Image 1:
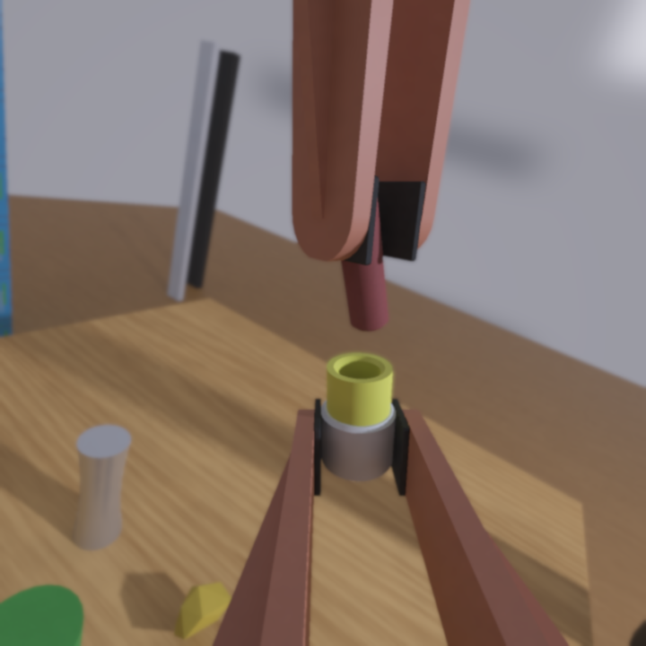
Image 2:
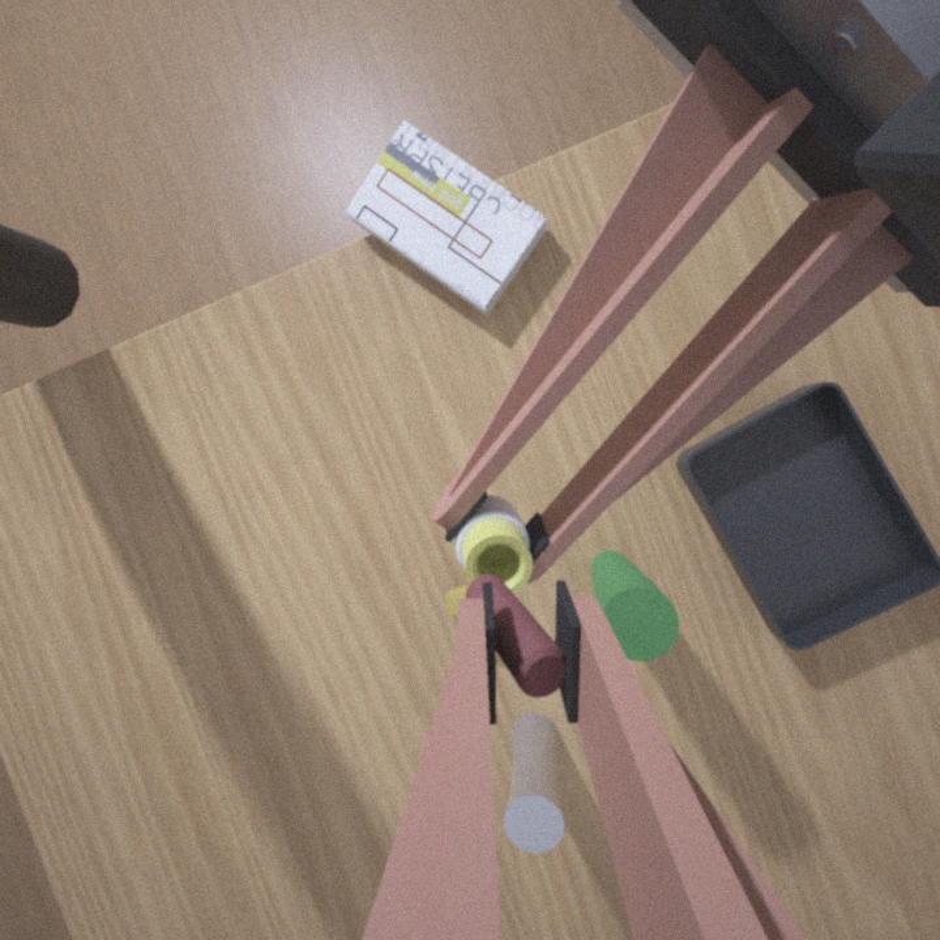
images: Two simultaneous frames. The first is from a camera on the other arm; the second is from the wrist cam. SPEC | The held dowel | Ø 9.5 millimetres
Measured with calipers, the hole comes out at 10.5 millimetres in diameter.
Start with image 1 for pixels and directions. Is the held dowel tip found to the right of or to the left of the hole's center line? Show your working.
Tip at (369, 323), hole at (359, 366)
Gap along the axis ≈ 9.7 mm
Pushed straight in, it lands at (368, 359)
Its miss has a component of 8.5 px to the right
Scale that way ≈ 4.03 px/mm
Offset = 8.5 / 4.03 = 2.1 mm
Answer: Right
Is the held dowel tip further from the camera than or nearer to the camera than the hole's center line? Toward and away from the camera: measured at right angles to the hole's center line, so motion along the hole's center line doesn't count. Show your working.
Image 1: tip at (369, 323), hole at (359, 366)
Image 2: tip at (484, 592), hole at (499, 566)
Let g be the gap along the axis, d the offset away from image 1's camera, and s the offset to the right in image 1
s ≈ 2.1 mm
In image 1 it looks 10.5 mm out along the axis: 0.89 g + 0.45 d - 0.01 s = 10.5
In image 2 it looks -4.7 mm across the axis (right is positive): -0.87 d - 0.49 s = -4.7
Solving: g = 9.7 mm, d = 4.2 mm
Answer: Further
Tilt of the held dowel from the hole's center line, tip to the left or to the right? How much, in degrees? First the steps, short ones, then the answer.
Tip at (369, 323)
10 mm back along its center line: (365, 286)
If it were straight, that would be at (371, 284)
The difference has a component of 6.1 px to the left
At about 4.29 px/mm, that's 6.1 / 4.29 = 1.4 mm
Its tail end leans asin(1.4 / 10) = 8° that way, so its tip points to the right
Answer: Right, 8°
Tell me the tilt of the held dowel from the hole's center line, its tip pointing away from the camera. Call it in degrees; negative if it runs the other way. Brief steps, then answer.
Tip at (369, 323)
10 mm back along its center line: (365, 286)
If it were straight, that would be at (371, 284)
The difference has a component of 1.8 px nearer to the camera
At about 1.11 px/mm, that's 1.8 / 1.11 = 1.6 mm
Its tail end leans asin(1.6 / 10) = 9° that way, so its tip points further from the camera
Answer: 9
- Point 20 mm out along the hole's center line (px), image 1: (362, 287)
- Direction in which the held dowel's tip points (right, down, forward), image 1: [0.16, 0.86, 0.48]
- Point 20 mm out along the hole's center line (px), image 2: (511, 608)
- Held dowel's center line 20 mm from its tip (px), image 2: (518, 638)
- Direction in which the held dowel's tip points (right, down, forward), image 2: [-0.29, -0.22, 0.93]
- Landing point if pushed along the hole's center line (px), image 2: (480, 573)
